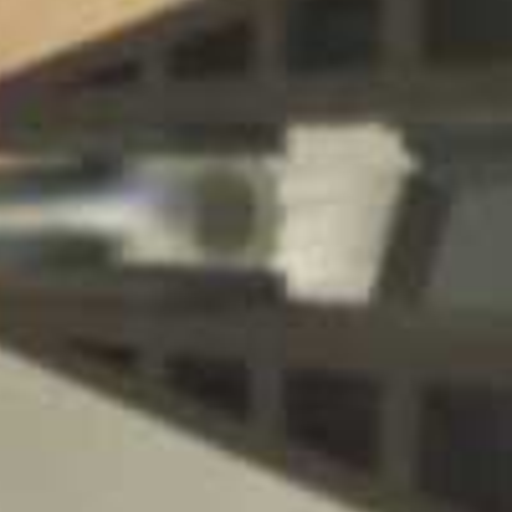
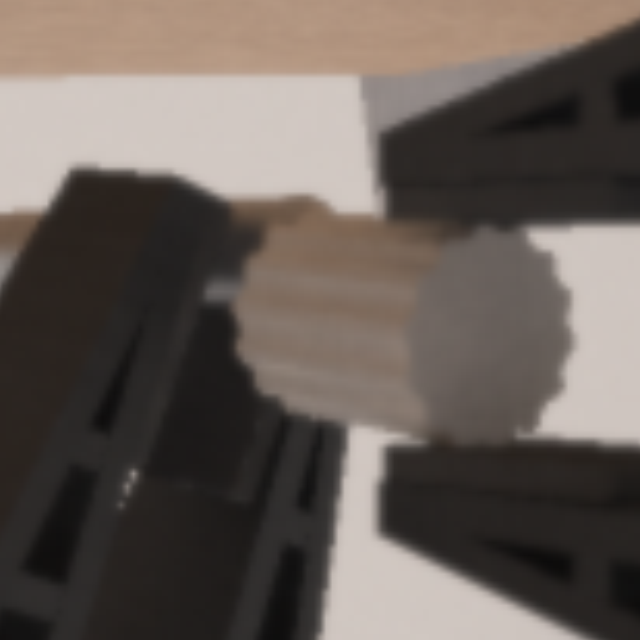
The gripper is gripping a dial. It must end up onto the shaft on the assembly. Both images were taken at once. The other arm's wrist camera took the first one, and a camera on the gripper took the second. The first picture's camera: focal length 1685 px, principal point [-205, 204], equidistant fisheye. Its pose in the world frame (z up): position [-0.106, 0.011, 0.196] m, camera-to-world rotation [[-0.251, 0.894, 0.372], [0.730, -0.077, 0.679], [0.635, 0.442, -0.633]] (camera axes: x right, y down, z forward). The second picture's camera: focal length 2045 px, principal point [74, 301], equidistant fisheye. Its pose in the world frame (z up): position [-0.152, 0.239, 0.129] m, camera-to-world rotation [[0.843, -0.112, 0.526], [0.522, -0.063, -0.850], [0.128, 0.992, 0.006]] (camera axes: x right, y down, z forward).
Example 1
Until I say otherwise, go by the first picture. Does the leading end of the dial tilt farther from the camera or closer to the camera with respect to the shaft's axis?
farther
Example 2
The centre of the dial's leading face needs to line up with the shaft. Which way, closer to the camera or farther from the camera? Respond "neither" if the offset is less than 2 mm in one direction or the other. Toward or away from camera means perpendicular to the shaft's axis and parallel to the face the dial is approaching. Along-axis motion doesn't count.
farther
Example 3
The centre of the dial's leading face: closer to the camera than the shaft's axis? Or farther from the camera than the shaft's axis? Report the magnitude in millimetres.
closer, 4 mm
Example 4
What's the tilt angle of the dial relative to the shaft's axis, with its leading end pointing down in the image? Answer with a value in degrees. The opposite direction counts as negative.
+2
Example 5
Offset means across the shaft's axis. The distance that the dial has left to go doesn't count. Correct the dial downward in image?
No
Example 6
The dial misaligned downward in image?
Yes
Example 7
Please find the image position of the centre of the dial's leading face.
[219, 211]
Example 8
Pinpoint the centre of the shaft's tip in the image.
[172, 203]
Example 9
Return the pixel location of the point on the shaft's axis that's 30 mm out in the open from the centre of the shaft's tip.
[359, 189]
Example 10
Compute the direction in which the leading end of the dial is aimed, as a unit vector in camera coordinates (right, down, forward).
[-0.83, 0.08, -0.56]
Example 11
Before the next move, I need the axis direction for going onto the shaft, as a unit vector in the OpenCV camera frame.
[-0.77, 0.05, -0.63]
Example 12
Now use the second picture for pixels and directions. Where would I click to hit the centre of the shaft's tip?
[319, 250]
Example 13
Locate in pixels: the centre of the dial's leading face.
[318, 312]
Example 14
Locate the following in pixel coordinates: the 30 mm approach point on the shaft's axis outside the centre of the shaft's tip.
[637, 244]
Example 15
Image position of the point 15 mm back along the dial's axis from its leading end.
[453, 332]
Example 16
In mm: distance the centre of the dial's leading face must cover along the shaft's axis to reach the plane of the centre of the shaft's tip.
1 mm
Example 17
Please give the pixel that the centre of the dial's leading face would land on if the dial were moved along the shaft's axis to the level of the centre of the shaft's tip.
[310, 312]
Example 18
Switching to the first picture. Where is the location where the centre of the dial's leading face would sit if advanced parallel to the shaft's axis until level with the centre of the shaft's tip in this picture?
[213, 211]
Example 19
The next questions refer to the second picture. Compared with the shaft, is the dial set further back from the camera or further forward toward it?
Further forward
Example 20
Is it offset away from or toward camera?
Toward
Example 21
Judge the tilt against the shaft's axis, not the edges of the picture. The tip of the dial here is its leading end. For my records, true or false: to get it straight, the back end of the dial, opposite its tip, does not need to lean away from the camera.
False
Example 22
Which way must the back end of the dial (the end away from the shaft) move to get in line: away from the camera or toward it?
Away from the camera
